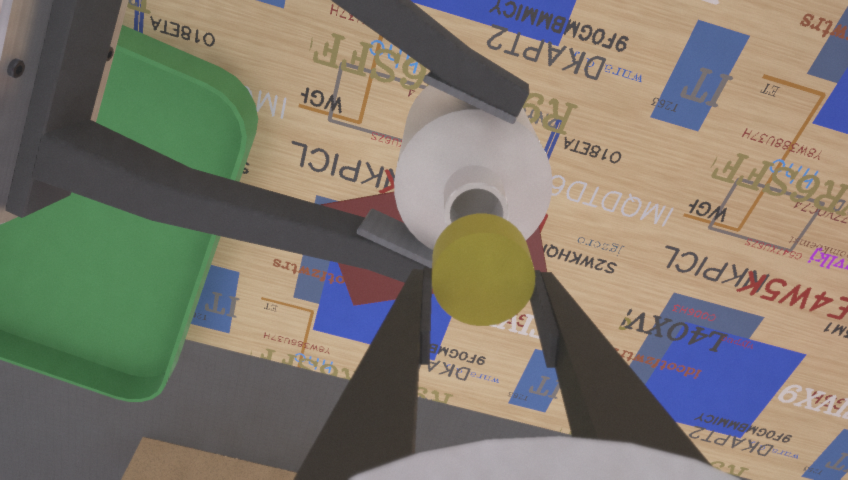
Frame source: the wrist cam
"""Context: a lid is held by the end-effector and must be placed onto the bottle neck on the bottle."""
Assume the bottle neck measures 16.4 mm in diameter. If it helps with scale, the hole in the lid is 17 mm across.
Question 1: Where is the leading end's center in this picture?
(480, 258)

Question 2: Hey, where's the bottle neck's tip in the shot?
(476, 214)

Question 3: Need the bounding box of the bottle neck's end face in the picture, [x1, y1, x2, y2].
[443, 182, 509, 244]

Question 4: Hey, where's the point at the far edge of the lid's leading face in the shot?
(486, 300)

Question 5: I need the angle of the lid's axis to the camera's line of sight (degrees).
23.8°

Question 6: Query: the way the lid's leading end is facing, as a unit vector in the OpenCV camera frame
[0.02, -0.38, 0.93]

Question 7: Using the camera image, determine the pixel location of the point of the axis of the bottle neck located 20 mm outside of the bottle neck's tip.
(480, 244)

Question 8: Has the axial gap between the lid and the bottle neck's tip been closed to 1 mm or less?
no

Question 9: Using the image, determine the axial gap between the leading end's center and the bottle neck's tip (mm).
20.1 mm

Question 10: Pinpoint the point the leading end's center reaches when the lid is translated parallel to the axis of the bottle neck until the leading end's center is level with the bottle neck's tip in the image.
(476, 226)

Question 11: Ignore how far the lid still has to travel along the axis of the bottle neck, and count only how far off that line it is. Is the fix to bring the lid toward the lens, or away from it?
Toward the lens, 3.3 mm.

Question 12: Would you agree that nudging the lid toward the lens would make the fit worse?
No
